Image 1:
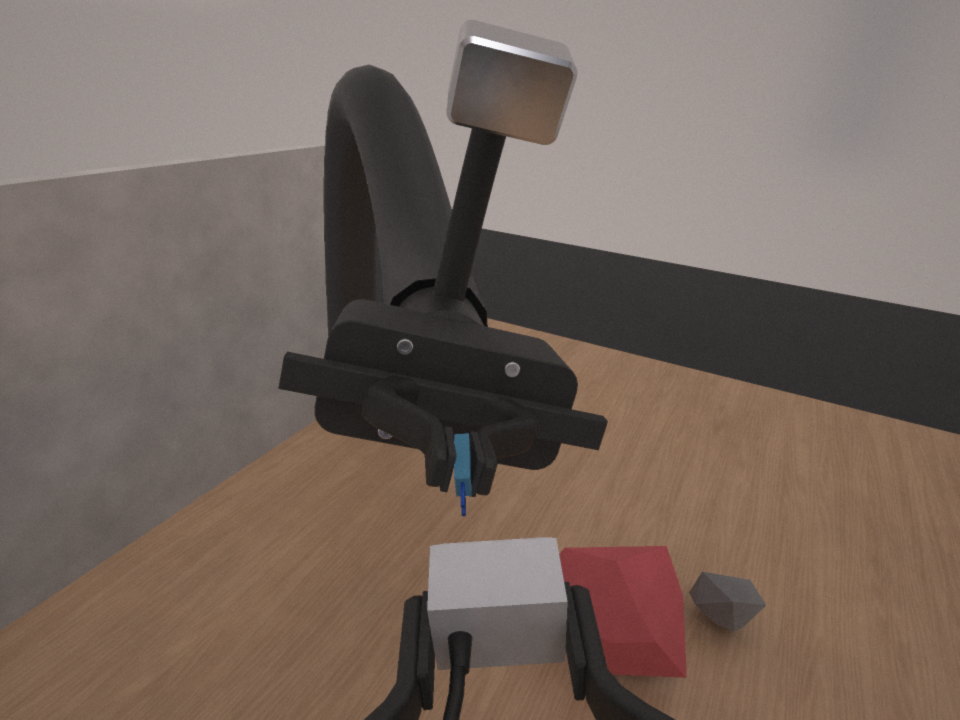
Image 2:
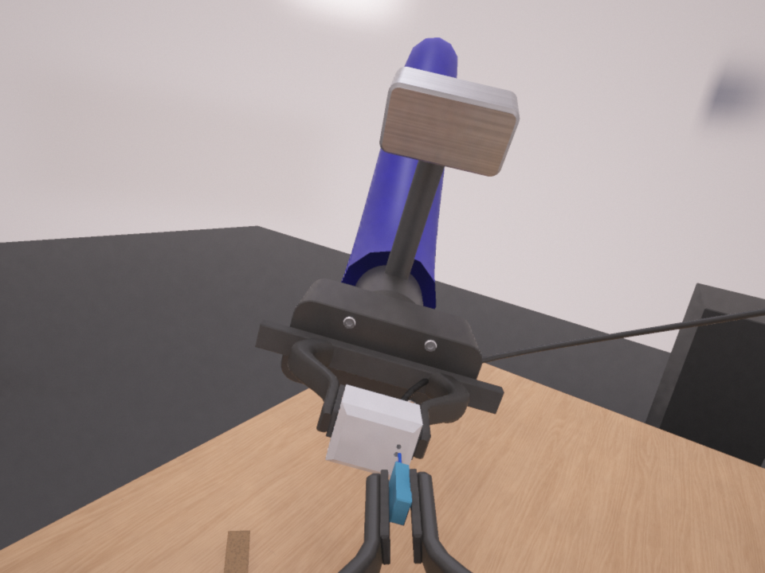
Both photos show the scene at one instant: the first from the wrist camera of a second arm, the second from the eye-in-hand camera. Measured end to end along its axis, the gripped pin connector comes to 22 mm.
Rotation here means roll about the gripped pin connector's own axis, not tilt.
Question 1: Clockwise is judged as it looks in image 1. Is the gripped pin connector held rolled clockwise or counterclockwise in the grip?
Counterclockwise
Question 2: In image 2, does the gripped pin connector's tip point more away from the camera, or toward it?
Away
